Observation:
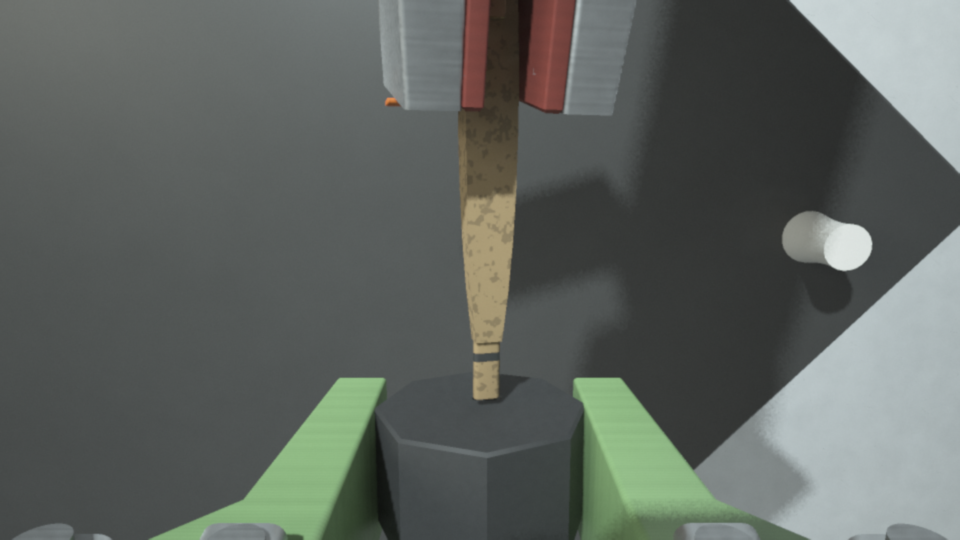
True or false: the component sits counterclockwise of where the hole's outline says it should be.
True.
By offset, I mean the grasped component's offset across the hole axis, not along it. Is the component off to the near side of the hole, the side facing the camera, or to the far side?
near
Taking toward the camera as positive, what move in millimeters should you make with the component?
-2.9 mm
